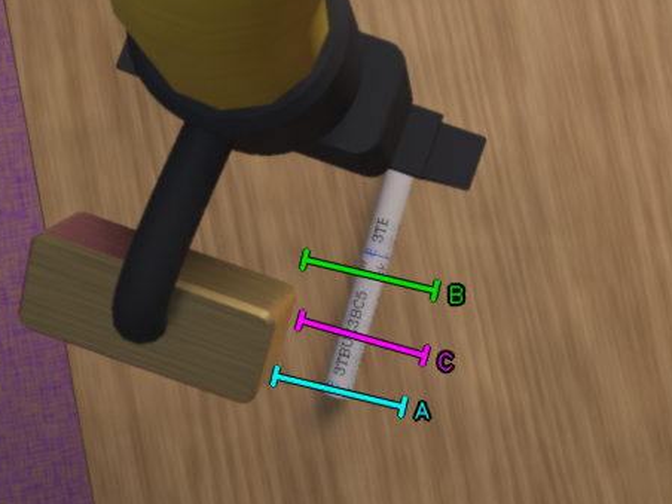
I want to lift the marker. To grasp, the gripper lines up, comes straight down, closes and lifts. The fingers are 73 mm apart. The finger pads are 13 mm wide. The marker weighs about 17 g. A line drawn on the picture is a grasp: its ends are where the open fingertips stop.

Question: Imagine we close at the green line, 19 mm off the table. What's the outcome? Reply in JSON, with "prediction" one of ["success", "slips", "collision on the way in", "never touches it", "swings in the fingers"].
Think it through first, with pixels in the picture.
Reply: Open fingertips: [304, 259] and [435, 290]
Way in: clear.
Between the pads: nothing. They close 3 mm short of it.
Answer: {"prediction": "never touches it"}
